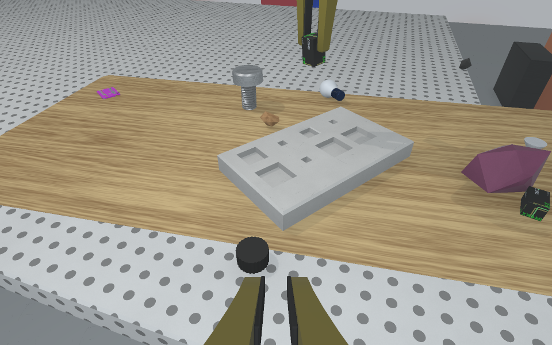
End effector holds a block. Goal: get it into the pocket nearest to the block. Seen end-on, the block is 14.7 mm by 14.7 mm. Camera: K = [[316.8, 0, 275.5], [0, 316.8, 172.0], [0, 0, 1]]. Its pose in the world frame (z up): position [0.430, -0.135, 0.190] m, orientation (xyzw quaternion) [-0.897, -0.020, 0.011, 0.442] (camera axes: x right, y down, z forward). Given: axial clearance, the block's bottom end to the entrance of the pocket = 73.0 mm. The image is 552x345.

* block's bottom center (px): [314, 63]
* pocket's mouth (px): [309, 131]
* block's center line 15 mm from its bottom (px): [313, 46]
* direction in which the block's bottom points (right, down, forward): [0.10, 0.78, 0.62]
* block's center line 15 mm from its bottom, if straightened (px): [315, 46]
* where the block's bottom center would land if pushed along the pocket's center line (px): [309, 132]
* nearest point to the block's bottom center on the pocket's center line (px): [314, 62]
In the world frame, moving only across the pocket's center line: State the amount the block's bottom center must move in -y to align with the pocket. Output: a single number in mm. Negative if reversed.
-1
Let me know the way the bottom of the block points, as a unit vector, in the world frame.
[0.10, 0.02, -1.00]
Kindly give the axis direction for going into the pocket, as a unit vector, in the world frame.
[0.00, 0.00, -1.00]
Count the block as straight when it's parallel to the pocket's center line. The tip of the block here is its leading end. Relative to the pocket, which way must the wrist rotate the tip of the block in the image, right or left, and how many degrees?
Left, 6 degrees
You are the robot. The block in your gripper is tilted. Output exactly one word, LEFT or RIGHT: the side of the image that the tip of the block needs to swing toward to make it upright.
LEFT
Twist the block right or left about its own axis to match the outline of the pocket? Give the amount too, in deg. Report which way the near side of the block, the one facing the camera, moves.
Unclear from this view: somewhere between 19 deg left and 10 deg right. A closer look or another angle would help.
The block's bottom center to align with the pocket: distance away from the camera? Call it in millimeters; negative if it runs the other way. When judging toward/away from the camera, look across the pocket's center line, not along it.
1
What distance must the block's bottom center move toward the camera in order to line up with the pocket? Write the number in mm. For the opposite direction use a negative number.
-1
